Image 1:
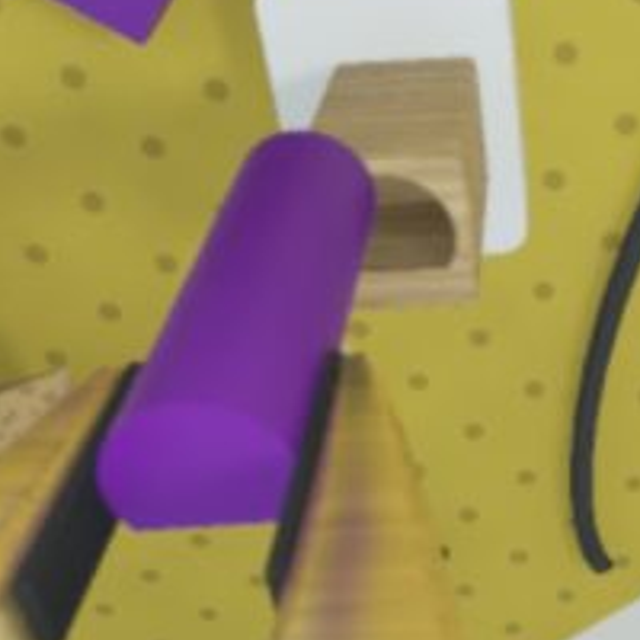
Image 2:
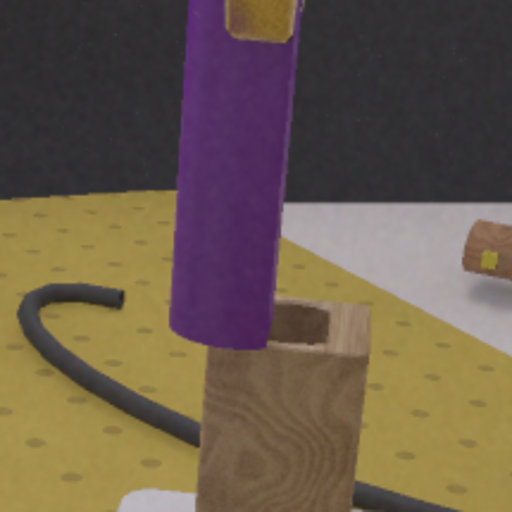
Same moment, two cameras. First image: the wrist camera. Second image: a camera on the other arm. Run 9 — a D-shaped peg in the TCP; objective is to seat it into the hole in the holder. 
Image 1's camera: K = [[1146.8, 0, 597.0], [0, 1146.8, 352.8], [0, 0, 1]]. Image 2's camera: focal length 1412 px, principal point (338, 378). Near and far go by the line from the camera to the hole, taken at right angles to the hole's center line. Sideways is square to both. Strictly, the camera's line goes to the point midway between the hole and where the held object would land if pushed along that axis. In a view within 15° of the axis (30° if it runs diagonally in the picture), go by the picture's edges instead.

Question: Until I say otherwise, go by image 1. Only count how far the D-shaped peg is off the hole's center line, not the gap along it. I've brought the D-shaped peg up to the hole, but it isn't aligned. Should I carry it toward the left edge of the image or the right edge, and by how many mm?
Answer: The right edge, 14.2 mm
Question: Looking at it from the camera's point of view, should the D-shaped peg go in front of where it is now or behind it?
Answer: behind
